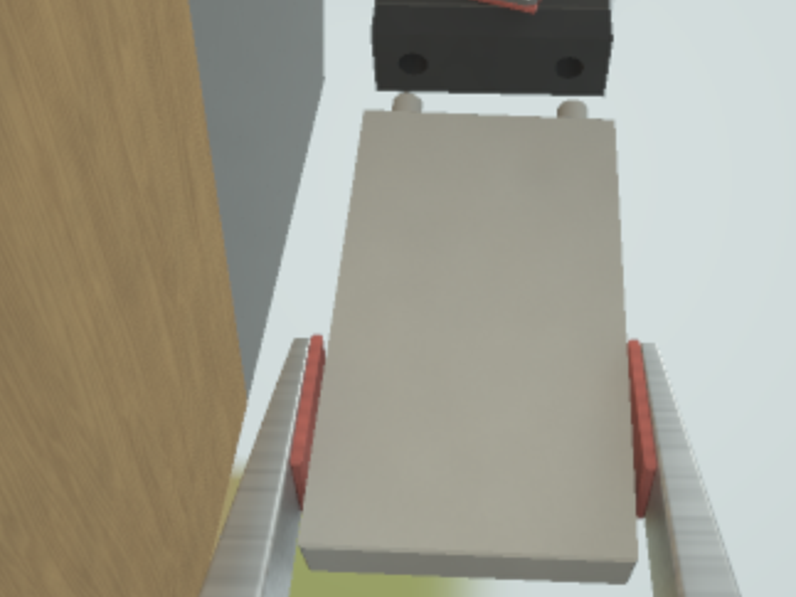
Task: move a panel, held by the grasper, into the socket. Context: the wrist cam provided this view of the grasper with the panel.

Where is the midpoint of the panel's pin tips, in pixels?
(490, 103)

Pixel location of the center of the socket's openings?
(491, 66)

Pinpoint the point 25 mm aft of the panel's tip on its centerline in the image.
(484, 225)

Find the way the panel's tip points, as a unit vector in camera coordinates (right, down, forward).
[0.04, -0.79, 0.61]

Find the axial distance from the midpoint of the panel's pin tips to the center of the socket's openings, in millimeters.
11.5

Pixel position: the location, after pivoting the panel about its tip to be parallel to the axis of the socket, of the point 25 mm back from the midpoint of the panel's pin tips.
(487, 222)

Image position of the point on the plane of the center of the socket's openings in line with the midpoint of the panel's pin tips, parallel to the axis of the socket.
(491, 56)

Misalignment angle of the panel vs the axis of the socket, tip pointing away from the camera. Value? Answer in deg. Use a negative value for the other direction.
-2

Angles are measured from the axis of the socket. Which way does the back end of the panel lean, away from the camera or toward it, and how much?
Away from the camera, 2 degrees.

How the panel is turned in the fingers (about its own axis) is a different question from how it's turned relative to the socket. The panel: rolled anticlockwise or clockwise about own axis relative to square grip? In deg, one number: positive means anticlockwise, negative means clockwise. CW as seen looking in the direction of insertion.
0

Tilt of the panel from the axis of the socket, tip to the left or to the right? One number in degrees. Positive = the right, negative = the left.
+1

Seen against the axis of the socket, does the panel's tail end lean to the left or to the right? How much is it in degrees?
1° left

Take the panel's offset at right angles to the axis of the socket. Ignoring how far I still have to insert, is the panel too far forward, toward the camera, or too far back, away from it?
It's too far forward.

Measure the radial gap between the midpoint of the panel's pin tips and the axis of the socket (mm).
2.4
